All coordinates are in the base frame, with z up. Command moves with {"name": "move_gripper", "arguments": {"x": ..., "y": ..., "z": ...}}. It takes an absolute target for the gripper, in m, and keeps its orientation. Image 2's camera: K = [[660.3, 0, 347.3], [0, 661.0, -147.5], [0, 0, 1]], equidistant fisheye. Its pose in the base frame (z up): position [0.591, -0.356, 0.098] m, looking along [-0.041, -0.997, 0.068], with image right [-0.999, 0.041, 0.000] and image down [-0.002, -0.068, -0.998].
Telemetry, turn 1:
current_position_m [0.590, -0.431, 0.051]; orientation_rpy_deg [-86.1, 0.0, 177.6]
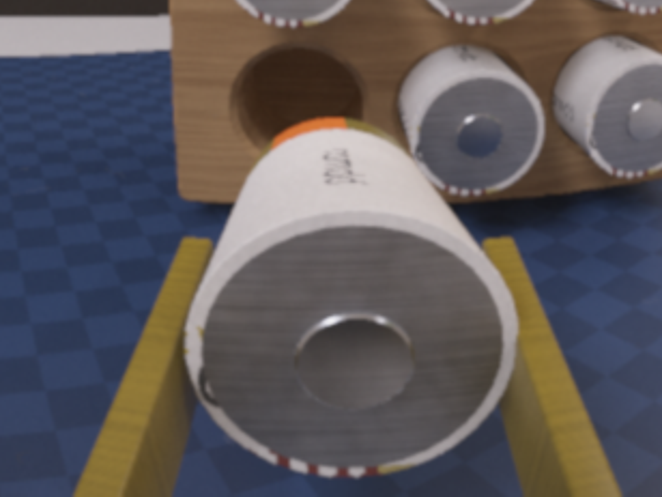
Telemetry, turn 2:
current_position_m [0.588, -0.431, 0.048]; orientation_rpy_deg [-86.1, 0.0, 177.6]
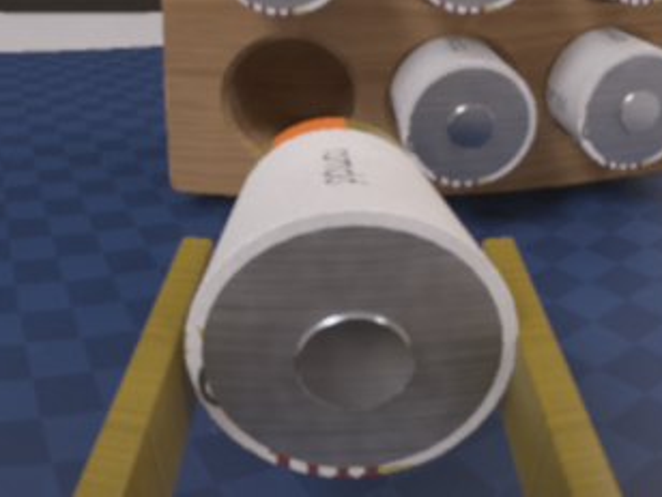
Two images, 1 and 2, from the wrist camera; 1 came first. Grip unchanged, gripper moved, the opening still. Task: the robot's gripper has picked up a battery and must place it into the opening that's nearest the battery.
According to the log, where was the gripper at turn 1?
[0.590, -0.431, 0.051]
